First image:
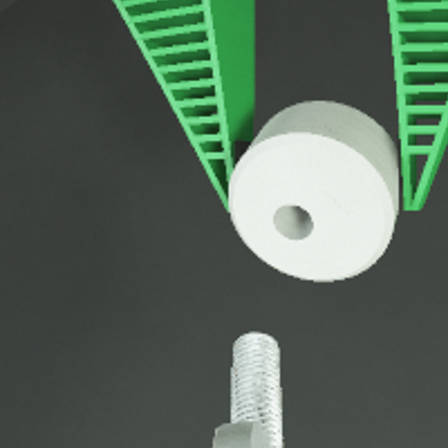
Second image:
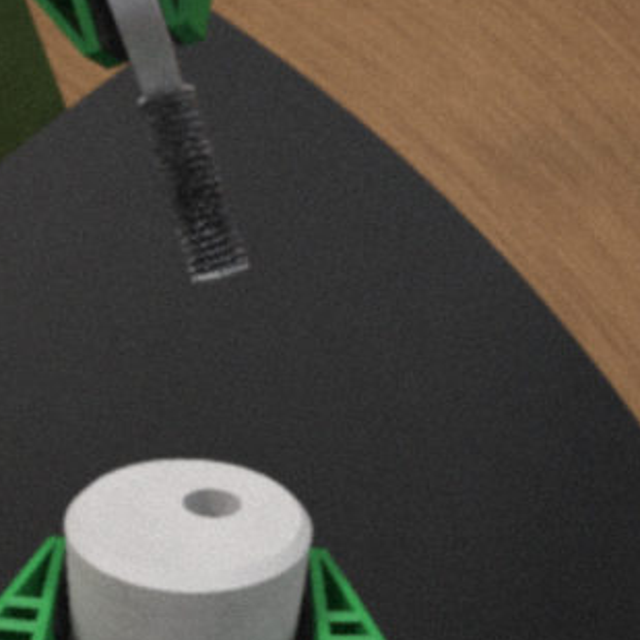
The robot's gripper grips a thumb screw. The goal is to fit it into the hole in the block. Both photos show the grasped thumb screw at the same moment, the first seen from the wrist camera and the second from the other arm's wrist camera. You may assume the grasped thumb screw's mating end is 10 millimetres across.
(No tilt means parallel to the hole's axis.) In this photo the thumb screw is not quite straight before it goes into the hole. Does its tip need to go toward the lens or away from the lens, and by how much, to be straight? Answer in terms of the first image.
Toward the lens, 5°

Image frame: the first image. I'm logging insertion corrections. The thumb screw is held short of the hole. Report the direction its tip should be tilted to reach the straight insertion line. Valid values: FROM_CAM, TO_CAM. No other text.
TO_CAM

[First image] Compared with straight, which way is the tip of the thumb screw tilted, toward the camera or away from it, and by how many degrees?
Away from the camera, 5°

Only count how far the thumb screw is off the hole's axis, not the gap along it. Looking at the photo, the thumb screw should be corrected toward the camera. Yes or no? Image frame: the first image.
Yes

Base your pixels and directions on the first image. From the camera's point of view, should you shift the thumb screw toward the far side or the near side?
The near side

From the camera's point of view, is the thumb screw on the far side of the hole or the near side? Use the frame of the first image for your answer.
The far side

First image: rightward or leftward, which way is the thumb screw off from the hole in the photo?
rightward

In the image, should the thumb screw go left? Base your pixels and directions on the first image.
Yes

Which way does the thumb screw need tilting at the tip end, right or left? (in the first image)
Right

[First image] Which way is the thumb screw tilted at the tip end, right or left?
Left
